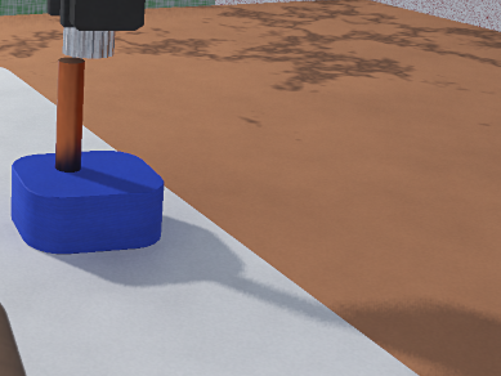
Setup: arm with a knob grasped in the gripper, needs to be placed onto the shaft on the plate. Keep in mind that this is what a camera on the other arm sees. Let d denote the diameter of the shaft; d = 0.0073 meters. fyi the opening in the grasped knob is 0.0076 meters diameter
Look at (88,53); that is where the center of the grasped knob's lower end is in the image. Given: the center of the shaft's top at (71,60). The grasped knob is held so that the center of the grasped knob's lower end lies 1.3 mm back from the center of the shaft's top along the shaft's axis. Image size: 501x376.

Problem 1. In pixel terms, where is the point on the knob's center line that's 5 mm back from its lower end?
(88,35)

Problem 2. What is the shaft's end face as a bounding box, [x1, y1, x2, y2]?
[58, 57, 84, 63]

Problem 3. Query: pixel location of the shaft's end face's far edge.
(71,57)

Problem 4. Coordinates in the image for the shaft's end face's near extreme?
(71,63)

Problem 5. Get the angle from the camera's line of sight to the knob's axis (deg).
78.6°

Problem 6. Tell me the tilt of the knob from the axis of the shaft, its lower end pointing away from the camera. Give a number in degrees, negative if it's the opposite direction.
-2.0

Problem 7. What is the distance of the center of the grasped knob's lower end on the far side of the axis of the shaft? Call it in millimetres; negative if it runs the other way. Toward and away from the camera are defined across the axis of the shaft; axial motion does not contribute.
3.0
